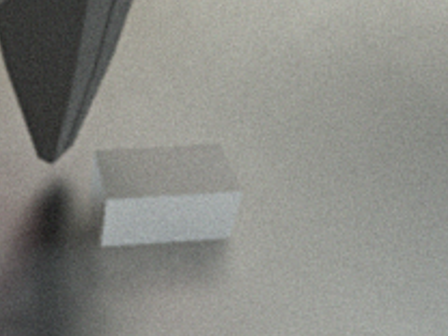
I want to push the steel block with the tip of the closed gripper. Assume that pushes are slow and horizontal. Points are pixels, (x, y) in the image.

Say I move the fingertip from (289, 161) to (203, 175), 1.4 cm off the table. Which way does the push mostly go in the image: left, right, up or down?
left

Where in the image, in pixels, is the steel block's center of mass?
(161, 193)

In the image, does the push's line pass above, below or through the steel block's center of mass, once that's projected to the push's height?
Through it

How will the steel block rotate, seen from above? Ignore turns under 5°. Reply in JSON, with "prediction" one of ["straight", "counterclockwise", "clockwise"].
{"prediction": "straight"}
